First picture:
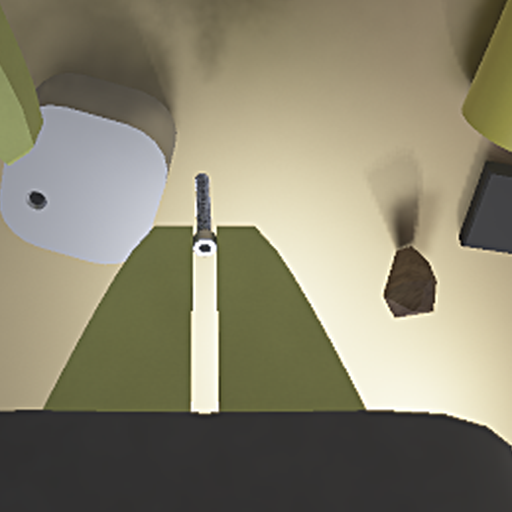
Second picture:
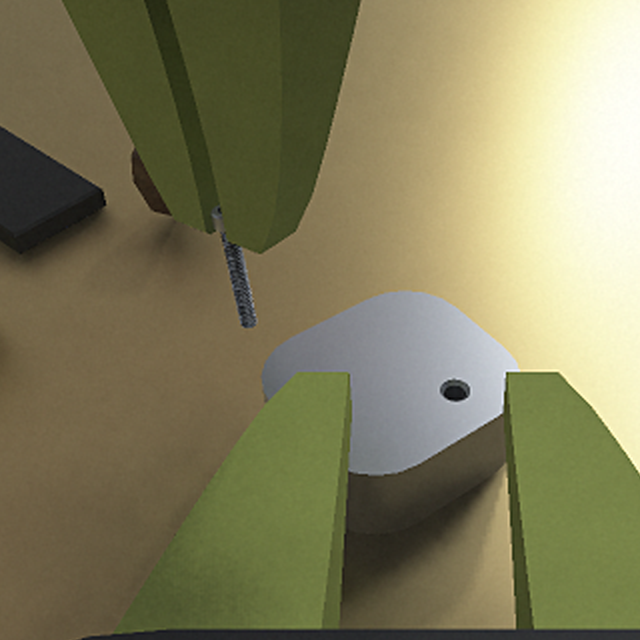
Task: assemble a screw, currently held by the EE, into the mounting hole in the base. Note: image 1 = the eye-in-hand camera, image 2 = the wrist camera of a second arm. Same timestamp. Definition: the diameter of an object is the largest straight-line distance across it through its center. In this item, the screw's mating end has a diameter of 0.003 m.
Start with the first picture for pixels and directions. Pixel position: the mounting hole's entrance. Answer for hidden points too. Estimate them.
[36, 200]
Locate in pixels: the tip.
[202, 178]
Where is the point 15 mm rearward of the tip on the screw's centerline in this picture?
[204, 223]
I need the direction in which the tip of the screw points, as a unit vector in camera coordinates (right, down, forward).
[-0.03, -0.69, 0.73]
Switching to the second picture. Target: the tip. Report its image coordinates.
[249, 323]
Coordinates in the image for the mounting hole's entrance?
[455, 390]
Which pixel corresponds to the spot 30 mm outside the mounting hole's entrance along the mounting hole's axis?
[466, 245]
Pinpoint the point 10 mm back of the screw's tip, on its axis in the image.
[238, 275]
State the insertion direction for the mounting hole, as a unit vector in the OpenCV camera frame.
[-0.03, 0.65, 0.76]
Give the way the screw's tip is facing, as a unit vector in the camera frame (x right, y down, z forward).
[0.05, 0.73, 0.69]
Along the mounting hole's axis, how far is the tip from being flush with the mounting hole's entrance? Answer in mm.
0.3 mm
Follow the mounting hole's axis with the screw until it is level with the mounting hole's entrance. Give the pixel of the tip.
[249, 325]
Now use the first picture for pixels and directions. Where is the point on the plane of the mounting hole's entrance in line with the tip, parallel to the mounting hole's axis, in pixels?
[202, 177]
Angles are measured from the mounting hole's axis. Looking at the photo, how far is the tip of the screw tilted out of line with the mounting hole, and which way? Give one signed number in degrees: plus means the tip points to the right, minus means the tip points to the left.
-7.5°
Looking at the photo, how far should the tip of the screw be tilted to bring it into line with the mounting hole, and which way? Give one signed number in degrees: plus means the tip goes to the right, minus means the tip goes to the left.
7.5°
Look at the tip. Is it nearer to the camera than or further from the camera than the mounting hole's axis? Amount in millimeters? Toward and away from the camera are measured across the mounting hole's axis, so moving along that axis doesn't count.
20.2 mm nearer
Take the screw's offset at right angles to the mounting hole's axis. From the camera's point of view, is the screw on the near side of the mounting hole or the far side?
The near side.
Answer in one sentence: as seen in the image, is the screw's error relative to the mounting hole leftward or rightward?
Its error is rightward.
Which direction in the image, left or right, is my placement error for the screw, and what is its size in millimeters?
Right, 32.7 mm
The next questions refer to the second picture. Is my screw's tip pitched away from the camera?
No.
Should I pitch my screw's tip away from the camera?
Yes.
